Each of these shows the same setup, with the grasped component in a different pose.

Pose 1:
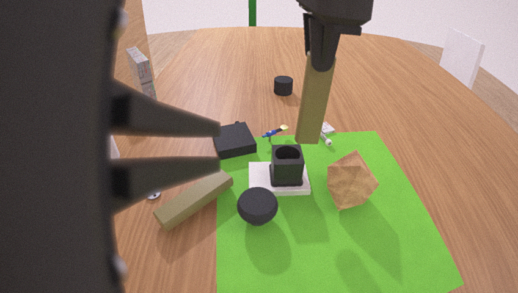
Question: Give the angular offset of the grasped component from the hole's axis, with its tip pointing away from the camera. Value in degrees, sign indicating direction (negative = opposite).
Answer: -1

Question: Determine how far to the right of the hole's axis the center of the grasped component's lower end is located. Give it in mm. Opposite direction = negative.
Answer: 18
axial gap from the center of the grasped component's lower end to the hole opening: 20 mm

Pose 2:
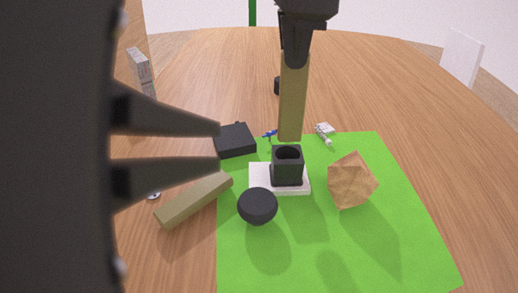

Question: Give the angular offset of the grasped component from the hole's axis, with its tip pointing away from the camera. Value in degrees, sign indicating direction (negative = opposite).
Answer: 0

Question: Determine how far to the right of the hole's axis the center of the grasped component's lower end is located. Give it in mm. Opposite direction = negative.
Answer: 0
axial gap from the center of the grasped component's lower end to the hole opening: 21 mm

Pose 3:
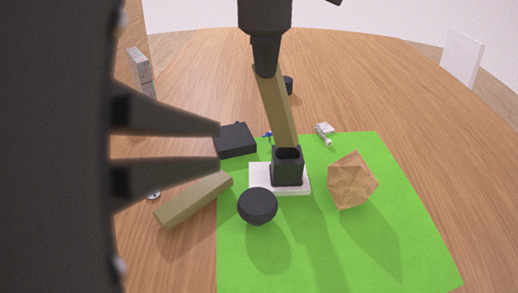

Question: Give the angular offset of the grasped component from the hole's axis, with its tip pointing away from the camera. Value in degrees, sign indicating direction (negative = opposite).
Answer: -6

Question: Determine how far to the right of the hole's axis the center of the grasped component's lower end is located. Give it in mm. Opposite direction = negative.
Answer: -1
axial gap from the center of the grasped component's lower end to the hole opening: 11 mm

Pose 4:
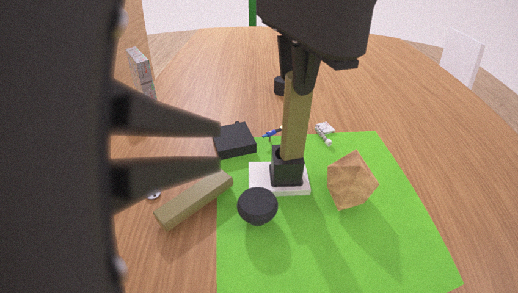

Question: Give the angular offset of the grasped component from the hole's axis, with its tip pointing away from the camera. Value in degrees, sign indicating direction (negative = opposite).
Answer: 3

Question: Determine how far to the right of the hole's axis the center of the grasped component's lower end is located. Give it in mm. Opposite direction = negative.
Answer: 4
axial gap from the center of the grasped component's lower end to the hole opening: 2 mm

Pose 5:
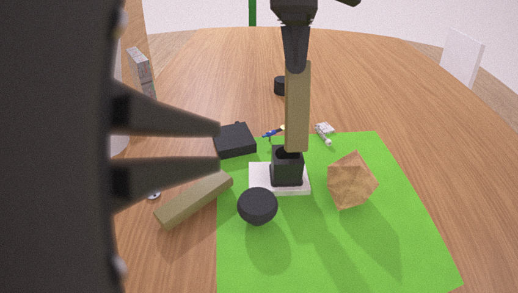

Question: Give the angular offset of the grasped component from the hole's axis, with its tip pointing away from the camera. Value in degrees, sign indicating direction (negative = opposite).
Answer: -17

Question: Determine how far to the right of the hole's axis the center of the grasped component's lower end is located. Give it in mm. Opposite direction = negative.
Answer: 8
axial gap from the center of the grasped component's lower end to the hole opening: 9 mm

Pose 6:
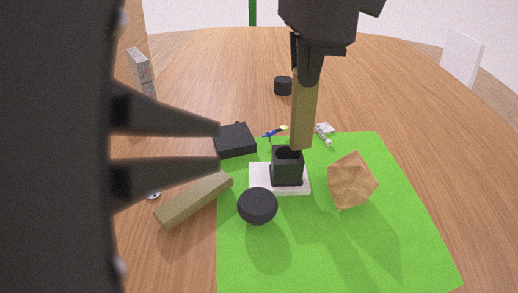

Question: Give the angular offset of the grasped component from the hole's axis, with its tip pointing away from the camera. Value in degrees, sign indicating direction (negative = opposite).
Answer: 4

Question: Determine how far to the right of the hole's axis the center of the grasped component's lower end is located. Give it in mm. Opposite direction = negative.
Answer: 13
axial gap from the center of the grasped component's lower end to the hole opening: 1 mm
